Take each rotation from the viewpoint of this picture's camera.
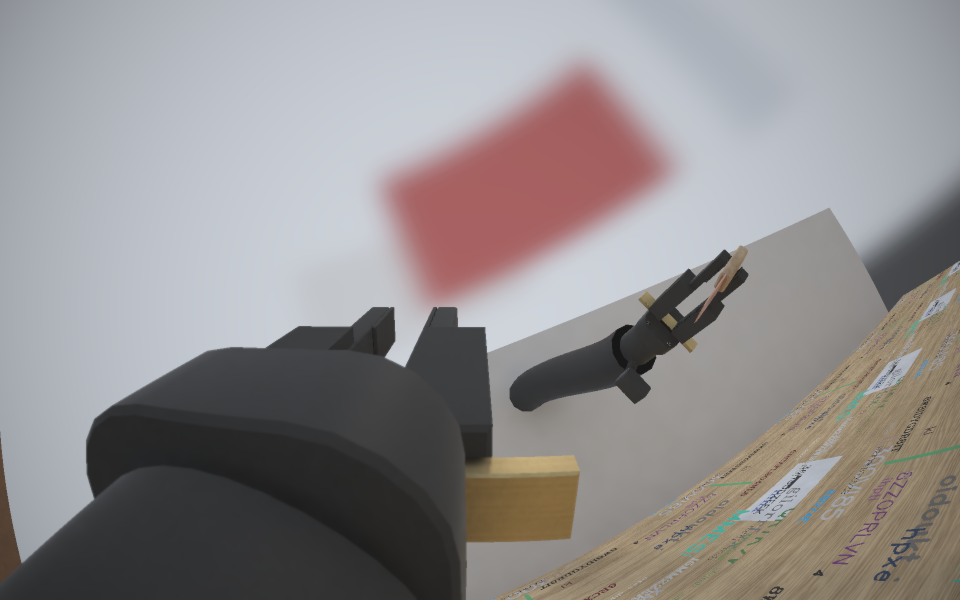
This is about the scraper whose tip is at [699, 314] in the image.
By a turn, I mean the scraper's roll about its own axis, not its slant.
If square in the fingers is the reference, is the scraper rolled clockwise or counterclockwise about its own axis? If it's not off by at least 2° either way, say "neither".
Counterclockwise

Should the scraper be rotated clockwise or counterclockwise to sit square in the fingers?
Clockwise
